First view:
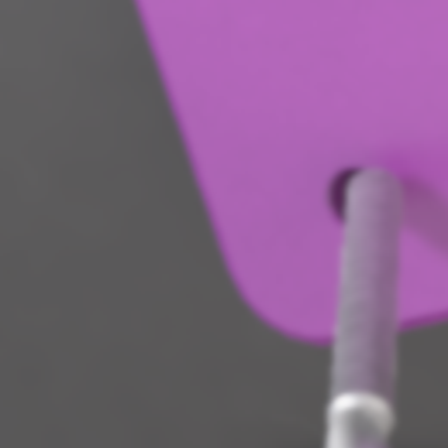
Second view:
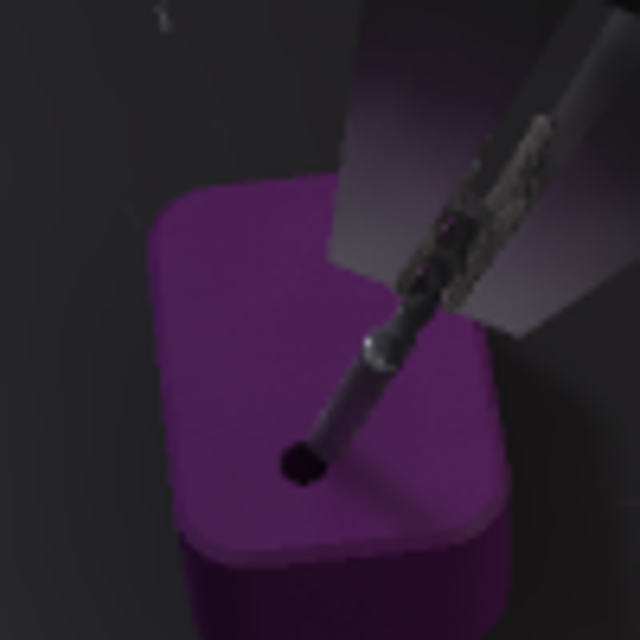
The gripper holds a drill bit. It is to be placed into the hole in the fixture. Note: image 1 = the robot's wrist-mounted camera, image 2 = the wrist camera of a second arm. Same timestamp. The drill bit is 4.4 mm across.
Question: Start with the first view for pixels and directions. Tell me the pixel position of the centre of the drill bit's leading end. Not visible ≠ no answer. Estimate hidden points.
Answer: (375, 189)
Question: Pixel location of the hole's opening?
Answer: (357, 200)
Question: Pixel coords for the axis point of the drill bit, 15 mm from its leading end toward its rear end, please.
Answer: (368, 302)
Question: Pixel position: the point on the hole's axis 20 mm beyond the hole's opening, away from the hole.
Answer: (259, 299)
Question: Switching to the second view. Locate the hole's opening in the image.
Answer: (304, 463)
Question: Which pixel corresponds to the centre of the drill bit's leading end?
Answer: (327, 443)
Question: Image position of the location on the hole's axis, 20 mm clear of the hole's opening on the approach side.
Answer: (292, 349)
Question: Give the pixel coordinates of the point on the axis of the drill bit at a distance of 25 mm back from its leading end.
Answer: (378, 360)
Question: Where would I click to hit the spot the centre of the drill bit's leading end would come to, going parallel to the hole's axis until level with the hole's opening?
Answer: (328, 452)
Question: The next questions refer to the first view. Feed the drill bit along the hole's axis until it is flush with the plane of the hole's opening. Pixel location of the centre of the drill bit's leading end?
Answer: (382, 181)
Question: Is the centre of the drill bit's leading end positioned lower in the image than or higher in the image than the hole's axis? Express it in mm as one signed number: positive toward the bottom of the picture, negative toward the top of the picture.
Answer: -1.9
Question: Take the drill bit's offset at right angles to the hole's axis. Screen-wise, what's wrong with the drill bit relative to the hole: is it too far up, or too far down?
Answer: It's too far up on the screen.
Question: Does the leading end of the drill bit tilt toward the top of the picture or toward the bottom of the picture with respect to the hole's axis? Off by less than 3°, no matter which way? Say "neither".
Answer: up
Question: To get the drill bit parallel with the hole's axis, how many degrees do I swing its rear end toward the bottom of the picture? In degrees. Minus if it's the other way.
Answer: -12
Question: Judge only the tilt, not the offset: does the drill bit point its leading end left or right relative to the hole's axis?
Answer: left
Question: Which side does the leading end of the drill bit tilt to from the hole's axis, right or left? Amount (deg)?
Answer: 18° left
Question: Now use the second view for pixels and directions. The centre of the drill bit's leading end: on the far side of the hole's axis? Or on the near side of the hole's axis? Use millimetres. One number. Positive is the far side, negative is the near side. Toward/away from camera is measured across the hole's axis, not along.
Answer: 1.1
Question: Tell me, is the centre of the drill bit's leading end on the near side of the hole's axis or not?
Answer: no
